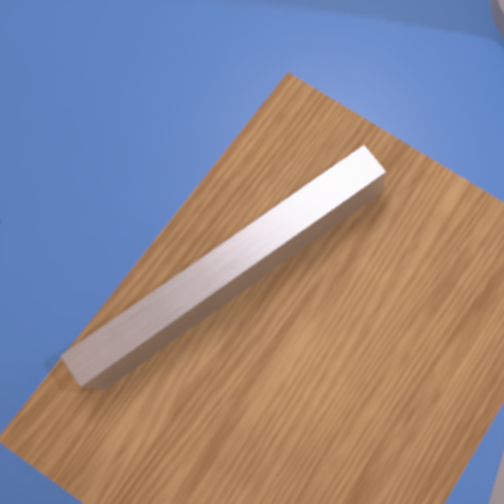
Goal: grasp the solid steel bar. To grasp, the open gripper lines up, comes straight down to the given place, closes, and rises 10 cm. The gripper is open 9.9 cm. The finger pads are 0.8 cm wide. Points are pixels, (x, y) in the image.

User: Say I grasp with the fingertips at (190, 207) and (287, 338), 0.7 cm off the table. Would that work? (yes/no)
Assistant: yes
